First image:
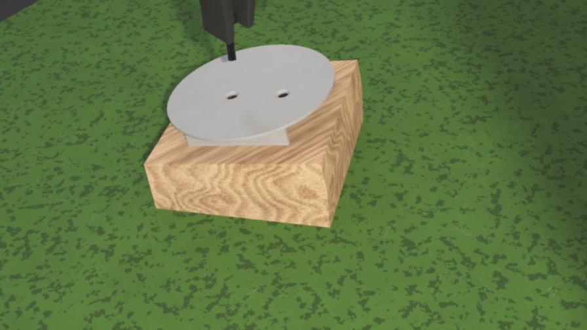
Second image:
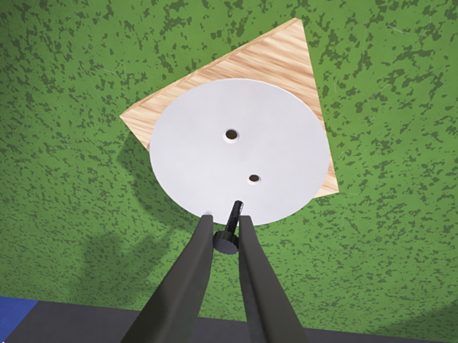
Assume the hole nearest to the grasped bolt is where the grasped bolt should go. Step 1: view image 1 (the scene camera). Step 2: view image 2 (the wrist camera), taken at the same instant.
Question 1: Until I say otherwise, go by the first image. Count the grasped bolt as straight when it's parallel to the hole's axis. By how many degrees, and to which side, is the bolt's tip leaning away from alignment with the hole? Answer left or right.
7.8 degrees, left
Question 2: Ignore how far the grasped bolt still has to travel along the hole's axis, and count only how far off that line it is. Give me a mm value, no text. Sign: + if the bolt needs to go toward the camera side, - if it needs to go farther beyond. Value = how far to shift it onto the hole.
5.4
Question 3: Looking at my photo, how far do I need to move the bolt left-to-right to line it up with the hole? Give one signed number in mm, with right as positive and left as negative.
-7.3 mm
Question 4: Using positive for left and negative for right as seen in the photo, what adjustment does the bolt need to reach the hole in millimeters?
+7.3 mm
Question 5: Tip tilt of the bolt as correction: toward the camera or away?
As correction, the tip should be tilted 7.8° away from the camera.
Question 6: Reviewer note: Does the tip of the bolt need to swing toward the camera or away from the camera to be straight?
The tip needs to swing 7.8° away from the camera.
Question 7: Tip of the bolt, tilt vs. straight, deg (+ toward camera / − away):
7.8°
